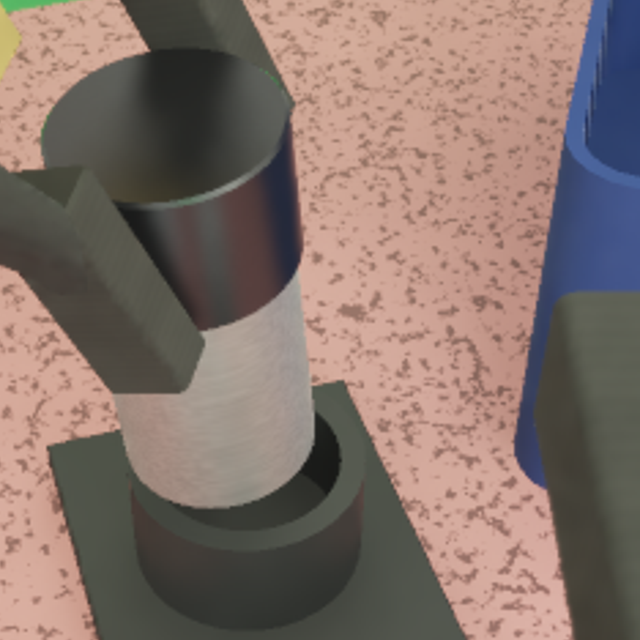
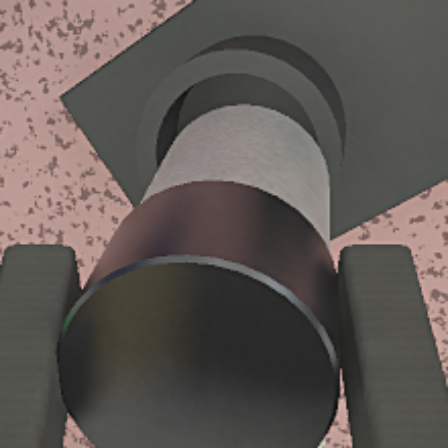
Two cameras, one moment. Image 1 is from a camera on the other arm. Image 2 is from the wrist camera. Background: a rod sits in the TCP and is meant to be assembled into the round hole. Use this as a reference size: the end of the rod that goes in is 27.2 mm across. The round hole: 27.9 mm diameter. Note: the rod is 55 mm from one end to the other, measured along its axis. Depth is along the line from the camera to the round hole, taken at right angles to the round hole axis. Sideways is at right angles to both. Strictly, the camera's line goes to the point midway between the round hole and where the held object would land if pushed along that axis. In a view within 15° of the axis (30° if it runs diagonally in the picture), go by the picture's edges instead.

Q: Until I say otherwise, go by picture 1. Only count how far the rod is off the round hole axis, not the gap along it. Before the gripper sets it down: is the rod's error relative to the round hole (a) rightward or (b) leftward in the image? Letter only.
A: b

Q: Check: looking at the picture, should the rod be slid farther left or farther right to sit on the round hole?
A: Farther right

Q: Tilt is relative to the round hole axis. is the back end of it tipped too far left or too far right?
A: left

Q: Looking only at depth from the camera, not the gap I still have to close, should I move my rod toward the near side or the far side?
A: Toward the far side.

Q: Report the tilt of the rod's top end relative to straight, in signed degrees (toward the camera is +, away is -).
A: +2°

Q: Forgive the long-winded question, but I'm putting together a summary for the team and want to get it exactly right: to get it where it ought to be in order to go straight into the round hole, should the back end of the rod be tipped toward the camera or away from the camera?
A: Away
